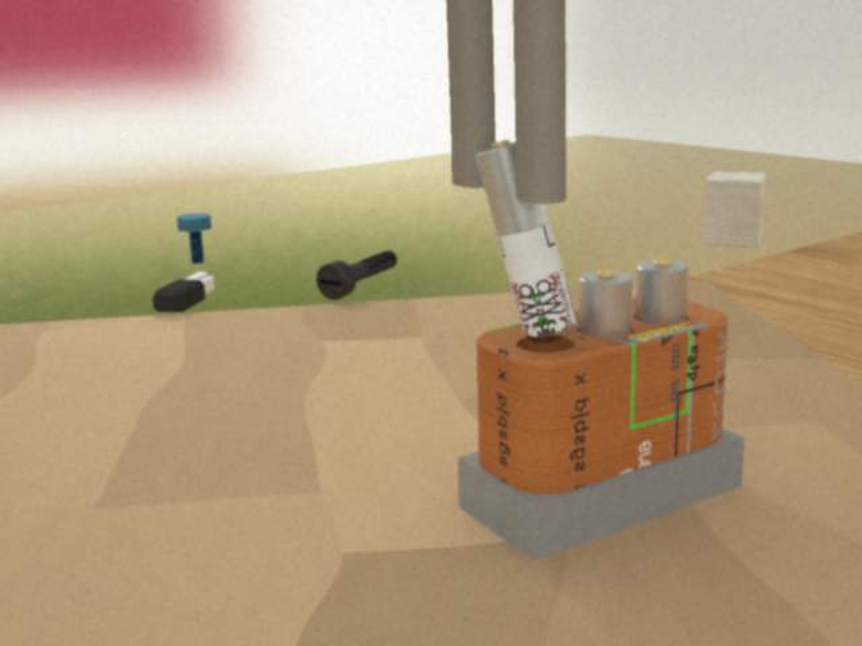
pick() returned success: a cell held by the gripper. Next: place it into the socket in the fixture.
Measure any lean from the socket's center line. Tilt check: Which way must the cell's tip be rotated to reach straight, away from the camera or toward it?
The tip must be rotated 4° away from the camera.

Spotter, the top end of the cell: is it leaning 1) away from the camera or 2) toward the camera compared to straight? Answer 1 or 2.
1

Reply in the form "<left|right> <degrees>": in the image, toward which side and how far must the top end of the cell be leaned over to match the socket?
right 15

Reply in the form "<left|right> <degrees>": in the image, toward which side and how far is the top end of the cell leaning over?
left 15

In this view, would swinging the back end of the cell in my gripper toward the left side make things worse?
Yes

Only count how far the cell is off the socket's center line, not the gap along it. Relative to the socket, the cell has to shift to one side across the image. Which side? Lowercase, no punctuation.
left

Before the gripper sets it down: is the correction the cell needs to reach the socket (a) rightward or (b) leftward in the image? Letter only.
b

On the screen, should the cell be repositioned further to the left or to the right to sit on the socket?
It should be repositioned further to the left.
